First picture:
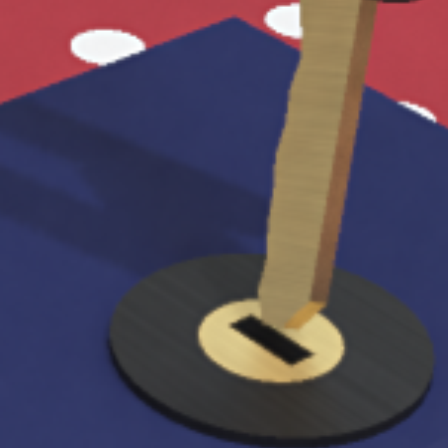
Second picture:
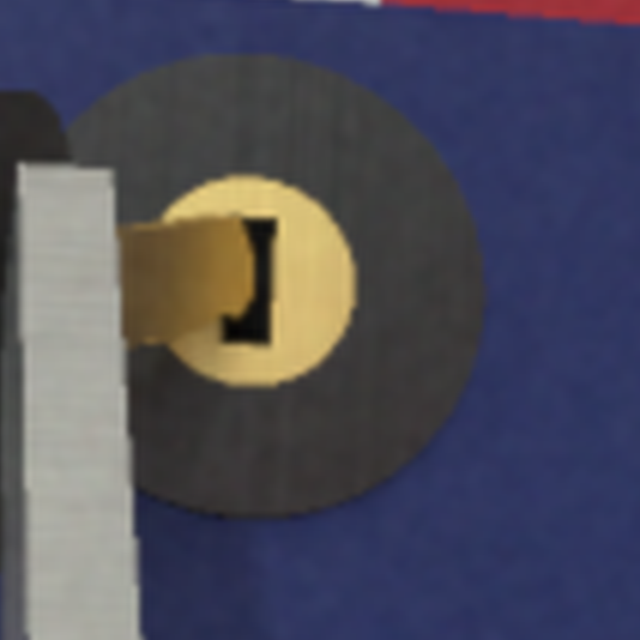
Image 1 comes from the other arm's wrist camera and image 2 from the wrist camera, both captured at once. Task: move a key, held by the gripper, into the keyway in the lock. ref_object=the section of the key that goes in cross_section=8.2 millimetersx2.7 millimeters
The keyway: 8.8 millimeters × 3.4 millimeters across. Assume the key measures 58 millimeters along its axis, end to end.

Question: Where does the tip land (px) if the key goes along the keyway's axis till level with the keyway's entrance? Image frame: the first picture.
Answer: [279, 336]
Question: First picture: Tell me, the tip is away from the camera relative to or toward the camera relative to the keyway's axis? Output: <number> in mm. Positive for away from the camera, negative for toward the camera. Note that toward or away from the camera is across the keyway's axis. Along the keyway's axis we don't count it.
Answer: 0.9
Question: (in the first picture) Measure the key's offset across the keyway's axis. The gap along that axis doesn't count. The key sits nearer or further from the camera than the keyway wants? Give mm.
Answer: Further, 0.9 mm.
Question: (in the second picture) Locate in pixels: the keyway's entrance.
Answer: [248, 280]
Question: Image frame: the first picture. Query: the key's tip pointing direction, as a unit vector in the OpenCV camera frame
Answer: [-0.18, 0.98, -0.06]
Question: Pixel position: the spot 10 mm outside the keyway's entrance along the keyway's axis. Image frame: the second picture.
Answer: [274, 245]
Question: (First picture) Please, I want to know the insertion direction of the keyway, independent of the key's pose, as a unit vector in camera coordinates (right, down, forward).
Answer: [-0.02, 0.89, 0.46]
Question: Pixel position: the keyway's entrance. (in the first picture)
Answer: [271, 340]
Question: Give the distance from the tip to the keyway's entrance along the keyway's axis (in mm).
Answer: 1.1 mm
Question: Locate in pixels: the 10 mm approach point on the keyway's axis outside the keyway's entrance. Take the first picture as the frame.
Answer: [279, 253]
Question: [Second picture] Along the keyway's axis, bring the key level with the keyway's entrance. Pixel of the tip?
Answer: [230, 279]
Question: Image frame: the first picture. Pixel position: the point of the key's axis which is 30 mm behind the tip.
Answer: [331, 26]
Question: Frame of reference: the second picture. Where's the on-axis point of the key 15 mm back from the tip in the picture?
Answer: [156, 291]
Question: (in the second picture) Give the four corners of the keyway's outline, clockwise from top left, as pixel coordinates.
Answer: [226, 214], [276, 218], [270, 347], [220, 343]
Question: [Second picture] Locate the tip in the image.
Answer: [233, 275]
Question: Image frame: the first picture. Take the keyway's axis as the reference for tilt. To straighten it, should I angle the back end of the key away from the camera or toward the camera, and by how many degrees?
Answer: Toward the camera, 31.8 degrees
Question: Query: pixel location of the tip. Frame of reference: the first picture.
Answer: [280, 326]
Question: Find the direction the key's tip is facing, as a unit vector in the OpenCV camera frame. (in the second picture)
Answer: [0.43, -0.08, 0.90]
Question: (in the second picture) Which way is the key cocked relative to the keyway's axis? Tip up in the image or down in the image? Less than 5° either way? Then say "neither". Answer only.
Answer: up
